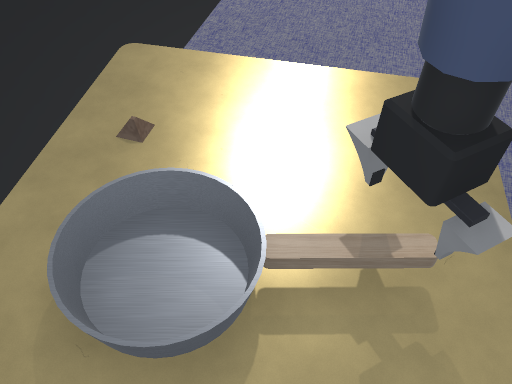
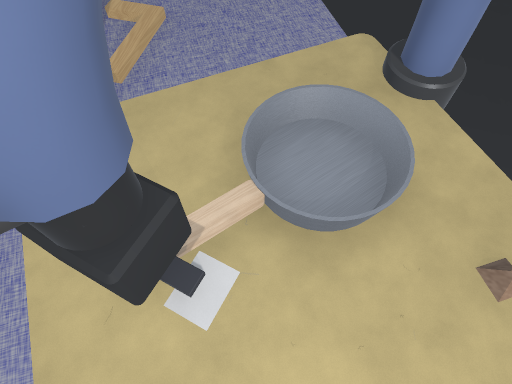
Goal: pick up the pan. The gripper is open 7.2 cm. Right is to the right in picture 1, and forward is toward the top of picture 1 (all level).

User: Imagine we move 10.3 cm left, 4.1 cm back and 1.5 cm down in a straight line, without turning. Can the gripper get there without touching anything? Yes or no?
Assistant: No
